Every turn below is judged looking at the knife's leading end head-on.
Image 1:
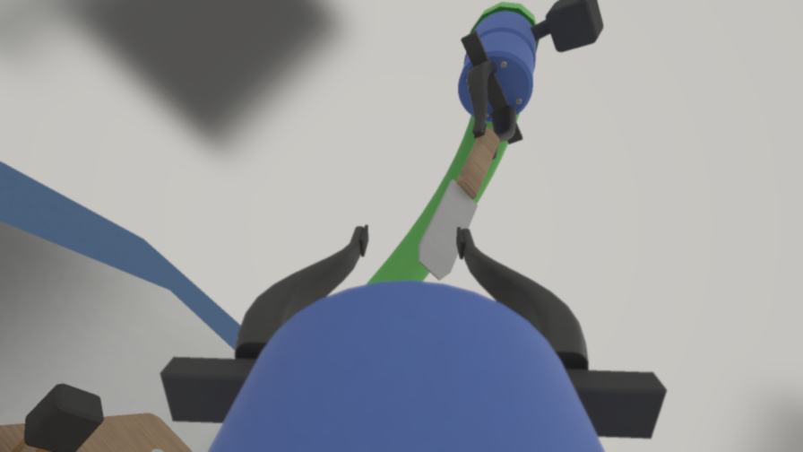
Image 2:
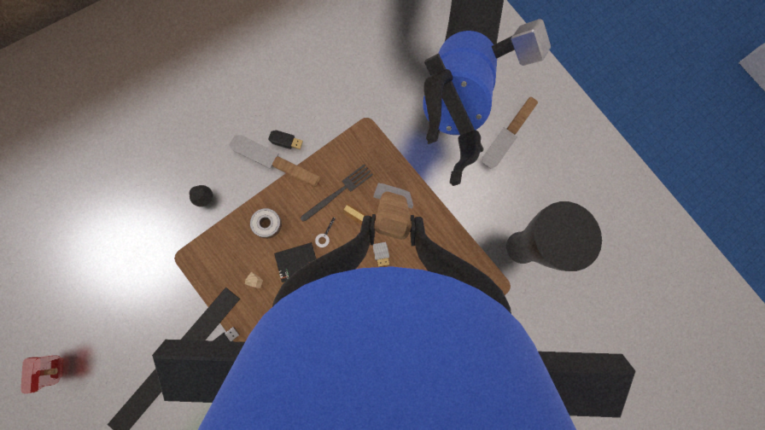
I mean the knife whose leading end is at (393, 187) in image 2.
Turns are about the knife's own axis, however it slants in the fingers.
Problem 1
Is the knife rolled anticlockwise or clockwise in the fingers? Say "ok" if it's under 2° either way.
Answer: Anticlockwise
